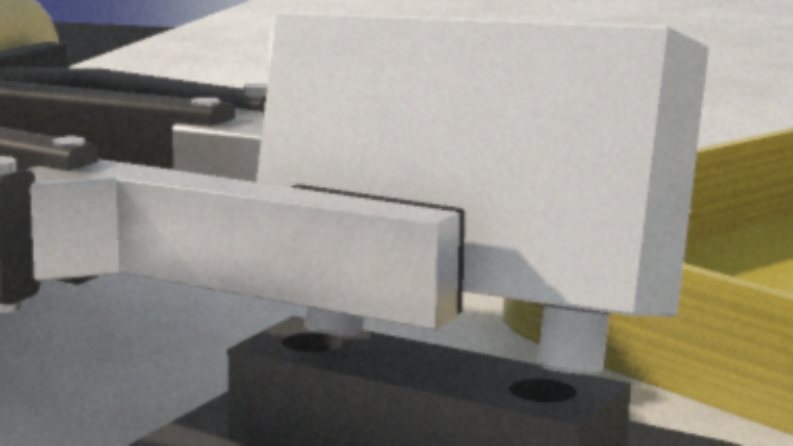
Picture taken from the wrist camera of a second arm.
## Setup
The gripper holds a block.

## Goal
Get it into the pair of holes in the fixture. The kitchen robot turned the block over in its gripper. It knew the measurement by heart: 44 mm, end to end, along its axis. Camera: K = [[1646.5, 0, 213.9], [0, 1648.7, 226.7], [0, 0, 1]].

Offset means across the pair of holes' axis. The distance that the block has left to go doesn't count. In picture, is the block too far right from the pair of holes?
Yes
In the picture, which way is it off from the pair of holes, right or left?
right
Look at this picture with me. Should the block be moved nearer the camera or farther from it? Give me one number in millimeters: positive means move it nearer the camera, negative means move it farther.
-1 mm
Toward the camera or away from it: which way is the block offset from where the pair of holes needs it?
Toward
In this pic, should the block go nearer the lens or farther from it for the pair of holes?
Farther
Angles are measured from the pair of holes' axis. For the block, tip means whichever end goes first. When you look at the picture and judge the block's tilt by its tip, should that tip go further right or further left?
The tip should go further right.
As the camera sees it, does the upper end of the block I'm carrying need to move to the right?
No
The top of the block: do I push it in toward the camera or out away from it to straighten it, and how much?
In toward the camera, 16 degrees
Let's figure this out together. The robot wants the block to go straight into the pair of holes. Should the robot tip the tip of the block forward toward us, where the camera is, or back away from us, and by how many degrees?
Back away from us, 16 degrees.
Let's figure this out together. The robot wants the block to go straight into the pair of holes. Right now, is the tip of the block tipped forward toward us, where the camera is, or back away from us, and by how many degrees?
Forward toward us, 16 degrees.
